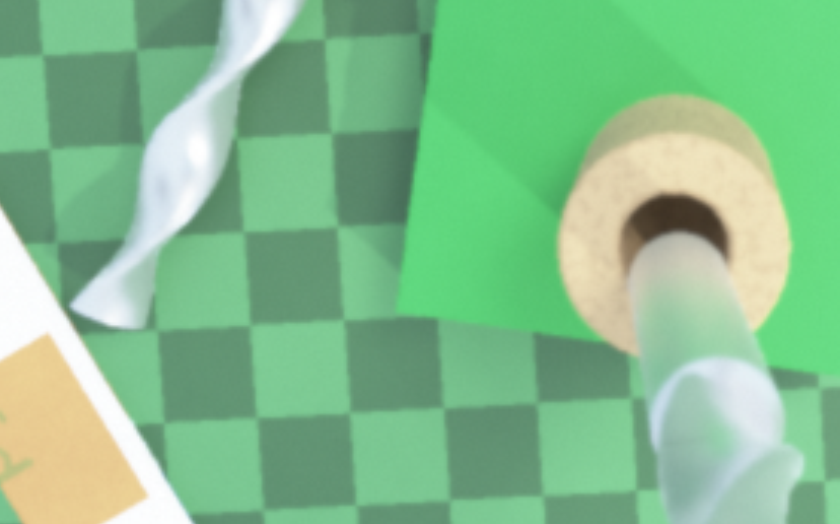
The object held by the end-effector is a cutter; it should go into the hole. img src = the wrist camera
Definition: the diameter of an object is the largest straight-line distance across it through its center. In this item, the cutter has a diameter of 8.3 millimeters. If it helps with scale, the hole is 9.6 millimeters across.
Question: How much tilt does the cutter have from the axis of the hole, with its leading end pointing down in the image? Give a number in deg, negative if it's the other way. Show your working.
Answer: Leading end at (677, 280)
30 mm back along its center line: (710, 397)
If it were straight, that would be at (674, 393)
The difference has a component of 4.4 px down in the image
At about 15.27 px/mm, that's 4.4 / 15.27 = 0.3 mm
Its tail end leans asin(0.3 / 30) = 1° that way, so its leading end points up in the image
Final answer: -1
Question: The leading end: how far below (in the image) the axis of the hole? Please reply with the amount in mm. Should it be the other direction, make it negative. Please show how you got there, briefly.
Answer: Leading end at (677, 280), hole at (673, 249)
Gap along the axis ≈ 4.4 mm
Pushed straight in, it lands at (678, 267)
Its miss has a component of 18.5 px down in the image
Scale that way ≈ 11.54 px/mm
Offset = 18.5 / 11.54 = 1.6 mm
Final answer: 1.6
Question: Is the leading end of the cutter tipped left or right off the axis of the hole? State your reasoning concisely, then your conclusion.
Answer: Leading end at (677, 280)
30 mm back along its center line: (710, 397)
If it were straight, that would be at (674, 393)
The difference has a component of 35.5 px right
At about 15.45 px/mm, that's 35.5 / 15.45 = 2.3 mm
Its tail end leans asin(2.3 / 30) = 4° that way, so its leading end points left
Final answer: left
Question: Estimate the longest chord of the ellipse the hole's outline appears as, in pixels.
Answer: 111 px
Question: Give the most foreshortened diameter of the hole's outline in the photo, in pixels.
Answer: 110 px
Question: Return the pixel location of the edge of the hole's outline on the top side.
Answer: (673, 193)
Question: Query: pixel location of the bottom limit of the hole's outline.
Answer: (673, 304)
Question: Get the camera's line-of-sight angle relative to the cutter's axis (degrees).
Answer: 15°
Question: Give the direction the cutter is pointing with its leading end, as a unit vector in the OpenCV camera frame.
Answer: [-0.06, -0.05, 1.00]
